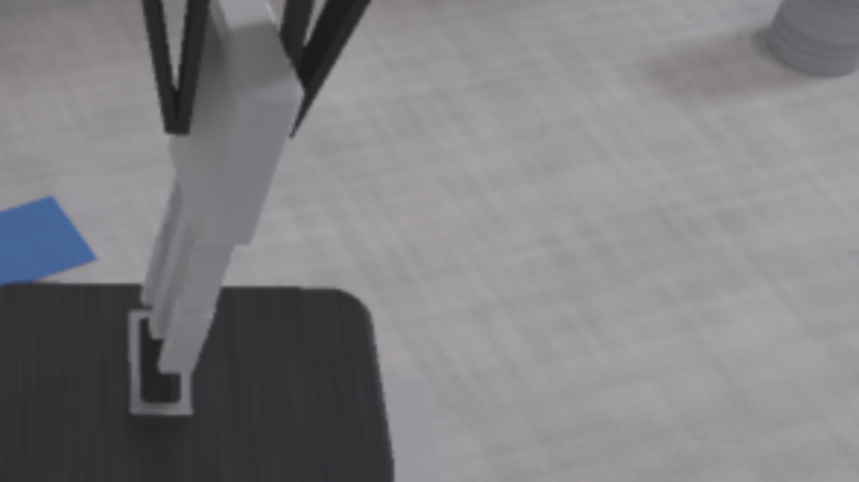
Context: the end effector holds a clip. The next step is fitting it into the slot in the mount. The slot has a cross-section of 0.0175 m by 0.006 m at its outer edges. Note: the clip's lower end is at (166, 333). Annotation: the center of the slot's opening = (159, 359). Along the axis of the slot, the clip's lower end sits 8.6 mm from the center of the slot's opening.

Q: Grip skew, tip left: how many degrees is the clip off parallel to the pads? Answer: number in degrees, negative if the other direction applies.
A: 7
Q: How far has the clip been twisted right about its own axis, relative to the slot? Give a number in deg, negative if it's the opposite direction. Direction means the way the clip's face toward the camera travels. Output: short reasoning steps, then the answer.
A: Across its tip, its midline runs from (149, 333) to (183, 333)
Matched to the slot, that would run from (149, 331) to (183, 335)
So it's rolled about 10° right
=> 10
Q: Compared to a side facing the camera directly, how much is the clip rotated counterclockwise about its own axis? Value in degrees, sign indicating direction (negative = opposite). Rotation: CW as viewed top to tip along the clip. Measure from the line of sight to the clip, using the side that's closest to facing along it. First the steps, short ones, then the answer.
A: Across its tip, its midline runs from (149, 333) to (183, 333)
Square to the camera, that would run from (149, 328) to (183, 338)
So it's rolled about 24° counterclockwise
=> 24
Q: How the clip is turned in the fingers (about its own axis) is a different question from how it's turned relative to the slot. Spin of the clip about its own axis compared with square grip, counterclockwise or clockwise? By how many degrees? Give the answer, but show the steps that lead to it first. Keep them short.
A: Across its tip, its midline runs from (149, 333) to (183, 333)
Square in the fingers, that would run from (149, 331) to (183, 335)
So it's rolled about 10° counterclockwise
=> Counterclockwise, 10 degrees
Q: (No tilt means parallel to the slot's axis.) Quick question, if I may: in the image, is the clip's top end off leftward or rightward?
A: It is off 9° rightward.
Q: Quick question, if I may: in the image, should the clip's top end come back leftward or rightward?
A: It should come back 9° leftward.
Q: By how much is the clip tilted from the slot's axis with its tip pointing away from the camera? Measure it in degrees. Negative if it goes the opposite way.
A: -1
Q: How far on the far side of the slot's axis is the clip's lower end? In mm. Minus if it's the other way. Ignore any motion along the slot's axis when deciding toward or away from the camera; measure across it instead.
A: -3.1
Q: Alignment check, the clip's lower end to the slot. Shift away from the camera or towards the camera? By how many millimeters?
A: Away, 3.1 mm
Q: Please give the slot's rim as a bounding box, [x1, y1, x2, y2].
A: [137, 317, 181, 404]
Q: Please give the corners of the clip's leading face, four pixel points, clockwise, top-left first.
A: (139, 296), (172, 297), (193, 371), (159, 371)
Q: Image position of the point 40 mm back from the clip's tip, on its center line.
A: (237, 101)
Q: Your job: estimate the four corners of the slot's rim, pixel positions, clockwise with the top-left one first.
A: (137, 317), (177, 318), (181, 404), (140, 403)
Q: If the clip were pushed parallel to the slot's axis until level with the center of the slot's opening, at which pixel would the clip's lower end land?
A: (162, 375)
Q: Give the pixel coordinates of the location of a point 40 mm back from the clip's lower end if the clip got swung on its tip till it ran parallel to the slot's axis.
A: (188, 99)
